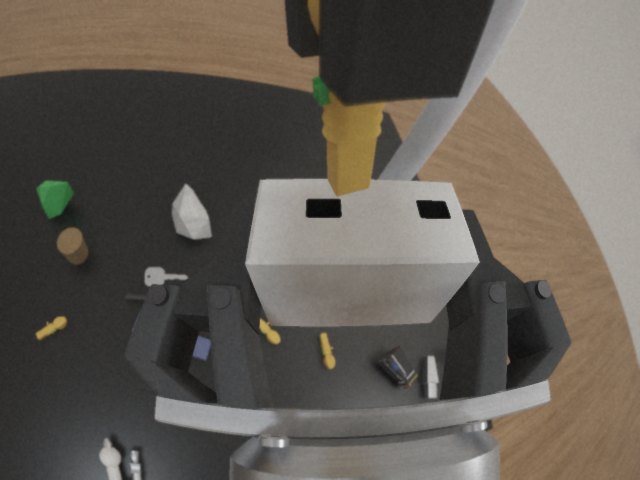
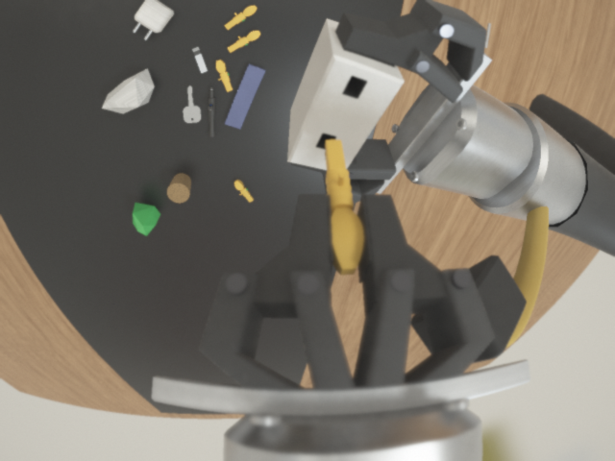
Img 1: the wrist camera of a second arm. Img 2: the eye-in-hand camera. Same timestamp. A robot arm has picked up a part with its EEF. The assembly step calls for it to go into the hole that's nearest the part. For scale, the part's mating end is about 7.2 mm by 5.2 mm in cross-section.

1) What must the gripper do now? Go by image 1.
Swing the part's rear end 3° away from the viewer, pivoting on its leading end. Twist it 19° clockwise, as seen from its rear end. Shift the part 0.0048 m to the left. Then guide it straight in.
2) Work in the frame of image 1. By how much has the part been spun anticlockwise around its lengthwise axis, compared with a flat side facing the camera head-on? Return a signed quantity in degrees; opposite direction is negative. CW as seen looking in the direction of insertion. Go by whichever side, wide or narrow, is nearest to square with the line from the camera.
25
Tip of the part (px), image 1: (348, 183)
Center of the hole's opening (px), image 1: (323, 207)
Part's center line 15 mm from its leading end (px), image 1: (352, 121)
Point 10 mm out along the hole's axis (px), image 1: (324, 172)
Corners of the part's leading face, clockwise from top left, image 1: (326, 179), (359, 171), (370, 188), (335, 197)
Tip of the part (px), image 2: (332, 147)
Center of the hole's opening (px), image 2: (325, 141)
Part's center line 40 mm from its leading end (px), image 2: (346, 259)
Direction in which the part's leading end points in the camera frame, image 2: [-0.05, -0.88, 0.46]
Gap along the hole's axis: 0.0074 m
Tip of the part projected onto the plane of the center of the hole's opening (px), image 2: (331, 132)
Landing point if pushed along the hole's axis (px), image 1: (345, 208)
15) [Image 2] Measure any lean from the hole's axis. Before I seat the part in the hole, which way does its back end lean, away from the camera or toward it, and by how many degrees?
Away from the camera, by 2 degrees.
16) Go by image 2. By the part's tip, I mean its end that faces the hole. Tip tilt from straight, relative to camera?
2° toward the camera.
